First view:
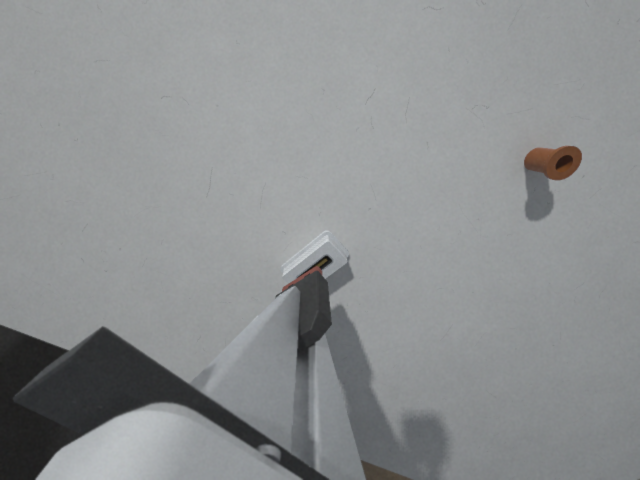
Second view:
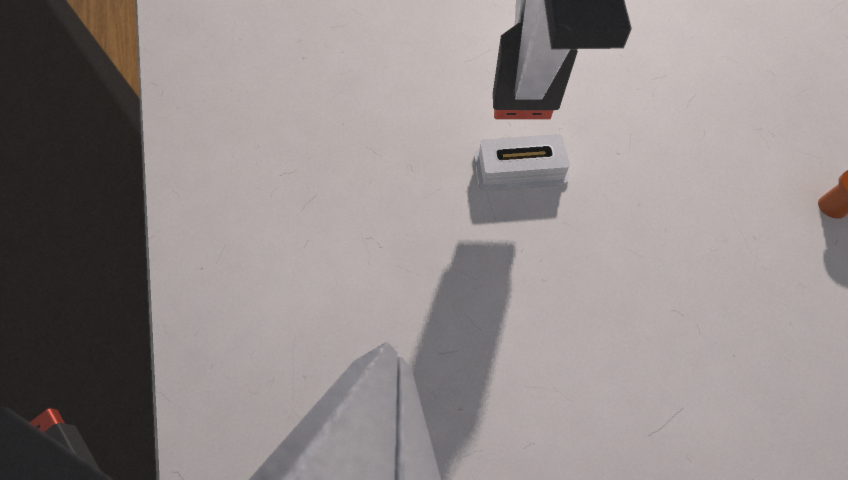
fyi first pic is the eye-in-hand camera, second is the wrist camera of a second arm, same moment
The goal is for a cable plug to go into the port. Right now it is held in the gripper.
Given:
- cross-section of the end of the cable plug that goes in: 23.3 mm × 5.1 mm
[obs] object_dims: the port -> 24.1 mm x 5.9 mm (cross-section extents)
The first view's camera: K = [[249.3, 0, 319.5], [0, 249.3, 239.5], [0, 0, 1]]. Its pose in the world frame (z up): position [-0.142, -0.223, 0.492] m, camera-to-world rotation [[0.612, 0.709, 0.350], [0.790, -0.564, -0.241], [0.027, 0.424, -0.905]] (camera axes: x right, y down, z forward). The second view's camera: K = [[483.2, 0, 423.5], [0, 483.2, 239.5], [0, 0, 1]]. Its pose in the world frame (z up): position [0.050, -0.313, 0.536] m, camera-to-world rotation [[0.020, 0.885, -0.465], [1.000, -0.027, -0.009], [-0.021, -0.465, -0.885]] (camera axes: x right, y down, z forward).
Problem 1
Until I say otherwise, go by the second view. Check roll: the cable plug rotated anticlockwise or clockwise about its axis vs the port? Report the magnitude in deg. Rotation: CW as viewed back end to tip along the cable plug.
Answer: clockwise, 6°
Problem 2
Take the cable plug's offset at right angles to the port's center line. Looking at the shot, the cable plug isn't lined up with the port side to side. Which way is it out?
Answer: Left
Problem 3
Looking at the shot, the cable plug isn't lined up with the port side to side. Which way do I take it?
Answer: Right
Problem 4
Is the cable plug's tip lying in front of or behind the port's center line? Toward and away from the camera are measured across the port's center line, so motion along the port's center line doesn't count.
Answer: behind
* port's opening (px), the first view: (314, 269)
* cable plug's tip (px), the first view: (302, 279)
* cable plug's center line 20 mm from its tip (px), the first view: (300, 305)
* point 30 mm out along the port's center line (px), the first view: (314, 303)
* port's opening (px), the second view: (524, 153)
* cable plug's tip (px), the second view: (522, 115)
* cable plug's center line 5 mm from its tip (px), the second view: (524, 106)
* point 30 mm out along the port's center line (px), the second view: (537, 103)
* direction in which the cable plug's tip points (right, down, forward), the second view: [0.02, 0.46, 0.89]
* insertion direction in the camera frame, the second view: [0.02, 0.46, 0.89]
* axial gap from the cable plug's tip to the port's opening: 16 mm
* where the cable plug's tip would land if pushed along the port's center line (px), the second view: (516, 140)
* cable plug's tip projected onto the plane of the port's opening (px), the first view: (303, 264)
